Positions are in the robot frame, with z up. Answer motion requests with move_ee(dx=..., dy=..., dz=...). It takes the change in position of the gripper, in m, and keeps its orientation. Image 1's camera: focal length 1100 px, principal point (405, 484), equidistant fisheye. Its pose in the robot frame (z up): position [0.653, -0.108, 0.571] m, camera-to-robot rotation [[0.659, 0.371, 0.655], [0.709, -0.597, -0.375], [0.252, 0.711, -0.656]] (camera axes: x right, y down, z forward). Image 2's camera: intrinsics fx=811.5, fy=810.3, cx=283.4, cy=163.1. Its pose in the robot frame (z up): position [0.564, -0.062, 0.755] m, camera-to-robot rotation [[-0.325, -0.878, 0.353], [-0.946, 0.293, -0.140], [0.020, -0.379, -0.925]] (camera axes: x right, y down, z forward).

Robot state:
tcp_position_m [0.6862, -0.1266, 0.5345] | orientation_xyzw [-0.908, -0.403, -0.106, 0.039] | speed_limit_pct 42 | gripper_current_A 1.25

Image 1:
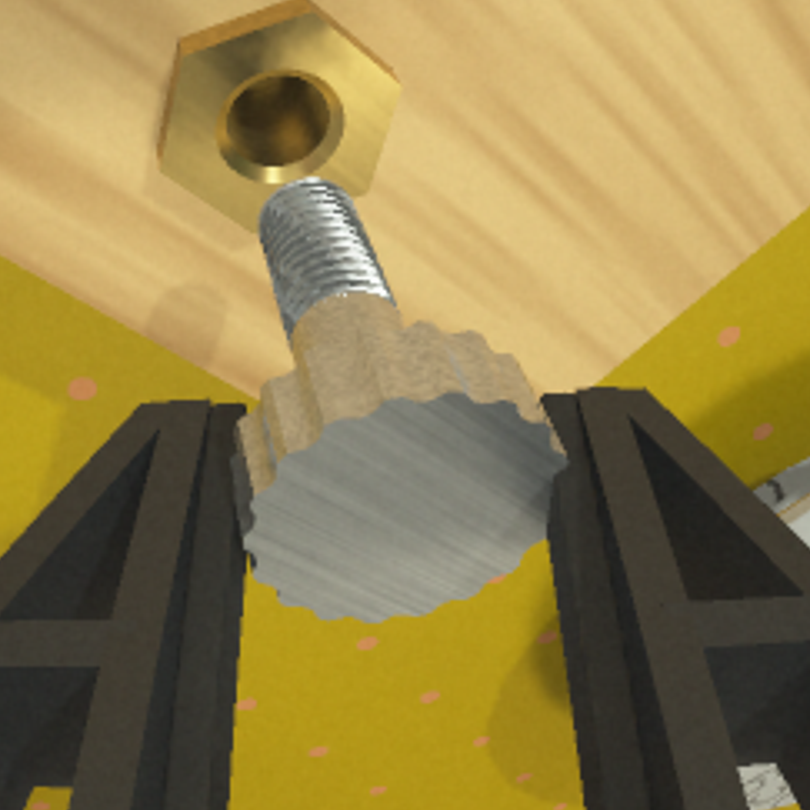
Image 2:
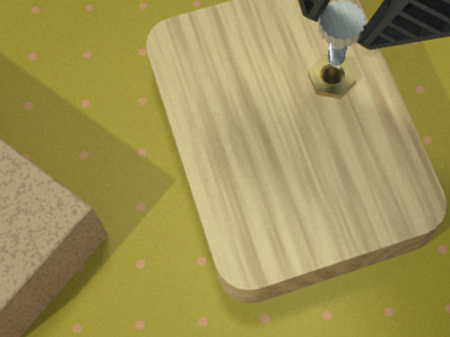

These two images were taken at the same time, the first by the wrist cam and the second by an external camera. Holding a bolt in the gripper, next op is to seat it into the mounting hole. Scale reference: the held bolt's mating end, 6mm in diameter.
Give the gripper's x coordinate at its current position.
0.6862
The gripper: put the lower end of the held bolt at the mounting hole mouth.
move_ee(dx=0.0000, dy=0.0004, dz=-0.0109)
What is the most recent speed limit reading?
42%
